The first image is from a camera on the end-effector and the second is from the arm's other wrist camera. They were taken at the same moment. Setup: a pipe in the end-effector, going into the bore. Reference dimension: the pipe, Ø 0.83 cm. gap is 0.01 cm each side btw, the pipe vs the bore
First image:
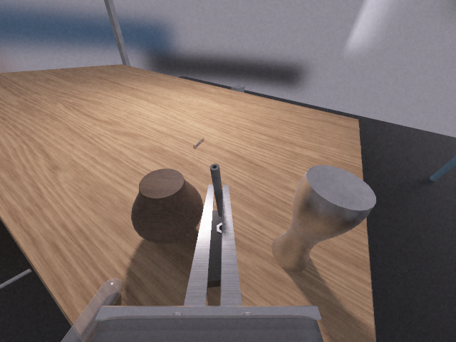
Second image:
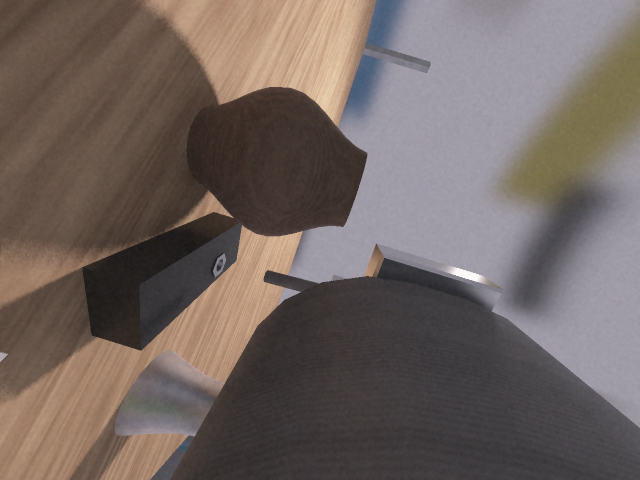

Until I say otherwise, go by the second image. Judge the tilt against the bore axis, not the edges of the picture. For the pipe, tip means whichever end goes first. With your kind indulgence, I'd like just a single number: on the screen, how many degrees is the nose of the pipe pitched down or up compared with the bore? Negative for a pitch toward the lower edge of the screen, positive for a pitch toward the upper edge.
-2°

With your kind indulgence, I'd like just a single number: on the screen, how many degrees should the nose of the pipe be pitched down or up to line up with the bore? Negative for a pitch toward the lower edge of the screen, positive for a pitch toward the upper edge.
+2°

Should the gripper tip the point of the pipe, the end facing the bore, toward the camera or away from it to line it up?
Toward the camera

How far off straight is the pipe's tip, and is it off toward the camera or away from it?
10°, away from the camera
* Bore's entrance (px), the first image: [222, 227]
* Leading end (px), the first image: [221, 213]
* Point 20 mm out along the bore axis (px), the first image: [222, 219]
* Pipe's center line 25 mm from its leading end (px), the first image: [220, 203]
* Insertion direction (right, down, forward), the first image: [-0.07, 0.76, 0.64]
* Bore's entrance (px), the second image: [219, 265]
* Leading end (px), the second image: [266, 276]
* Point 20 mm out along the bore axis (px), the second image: [248, 274]
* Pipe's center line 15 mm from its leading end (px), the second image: [287, 281]
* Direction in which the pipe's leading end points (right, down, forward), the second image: [-0.96, -0.22, 0.16]
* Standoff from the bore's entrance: 31.9 mm
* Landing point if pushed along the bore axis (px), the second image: [220, 262]
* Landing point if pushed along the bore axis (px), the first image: [220, 227]
